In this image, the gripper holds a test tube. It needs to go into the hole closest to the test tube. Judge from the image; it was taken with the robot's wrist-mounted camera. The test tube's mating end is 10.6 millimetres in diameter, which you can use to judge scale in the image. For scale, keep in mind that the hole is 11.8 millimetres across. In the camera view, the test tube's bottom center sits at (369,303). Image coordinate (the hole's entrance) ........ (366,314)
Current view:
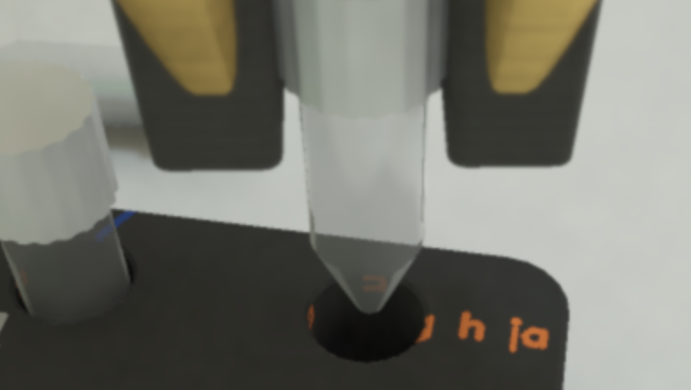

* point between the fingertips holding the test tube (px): (364,116)
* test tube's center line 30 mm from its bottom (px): (362,39)
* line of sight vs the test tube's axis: 43 deg
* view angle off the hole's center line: 42 deg
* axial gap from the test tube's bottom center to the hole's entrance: 2 mm
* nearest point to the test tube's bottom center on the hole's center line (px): (366,303)
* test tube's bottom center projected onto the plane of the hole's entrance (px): (369,314)
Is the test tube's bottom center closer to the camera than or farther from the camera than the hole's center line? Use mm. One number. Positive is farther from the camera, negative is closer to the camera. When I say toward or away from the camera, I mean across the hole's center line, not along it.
0
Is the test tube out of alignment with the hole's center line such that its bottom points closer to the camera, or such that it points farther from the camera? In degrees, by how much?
0 deg
